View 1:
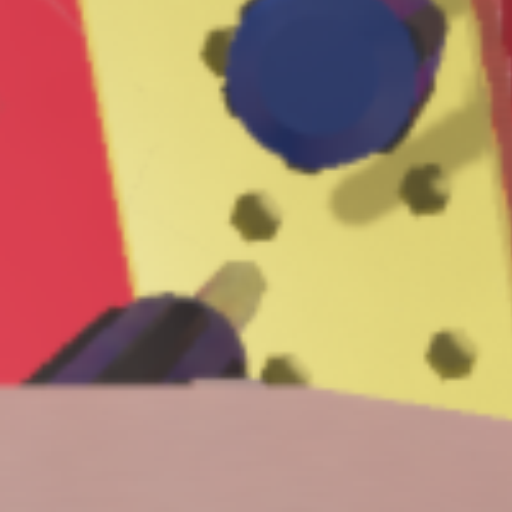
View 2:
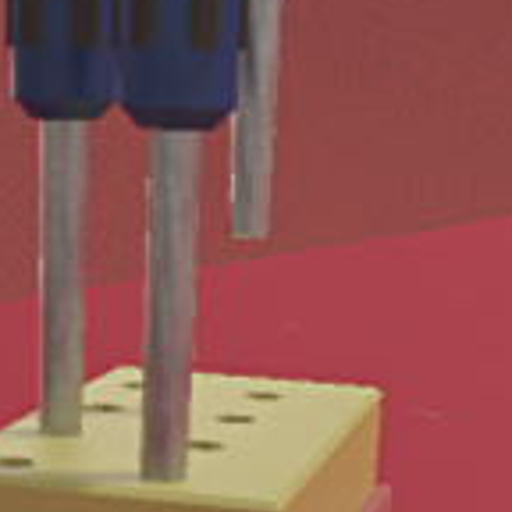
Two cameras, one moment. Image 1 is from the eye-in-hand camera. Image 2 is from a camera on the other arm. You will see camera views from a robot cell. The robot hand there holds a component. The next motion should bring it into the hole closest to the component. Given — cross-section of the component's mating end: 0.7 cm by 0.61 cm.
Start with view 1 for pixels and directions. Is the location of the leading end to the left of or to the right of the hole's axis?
right
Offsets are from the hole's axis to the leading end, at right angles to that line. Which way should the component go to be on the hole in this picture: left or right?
left
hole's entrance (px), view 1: x=256, y=216
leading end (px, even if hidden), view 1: x=241, y=285
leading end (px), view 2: x=247, y=236
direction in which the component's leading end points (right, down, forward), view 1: [0.20, -0.24, 0.95]
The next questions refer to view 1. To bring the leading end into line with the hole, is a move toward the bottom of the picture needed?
no
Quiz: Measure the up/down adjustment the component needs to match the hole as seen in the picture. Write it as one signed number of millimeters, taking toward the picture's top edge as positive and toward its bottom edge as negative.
+5.0 mm
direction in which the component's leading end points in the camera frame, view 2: [-0.03, 0.94, 0.34]
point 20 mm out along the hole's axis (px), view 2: x=241, y=298
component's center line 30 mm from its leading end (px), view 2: x=257, y=42
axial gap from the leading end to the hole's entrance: 29.3 mm
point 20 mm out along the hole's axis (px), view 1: x=238, y=235
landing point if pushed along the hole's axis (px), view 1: x=267, y=253
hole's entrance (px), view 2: x=234, y=419
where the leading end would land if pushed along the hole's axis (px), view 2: x=238, y=413
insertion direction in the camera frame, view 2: [-0.03, 0.94, 0.34]
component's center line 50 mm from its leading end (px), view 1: x=181, y=357
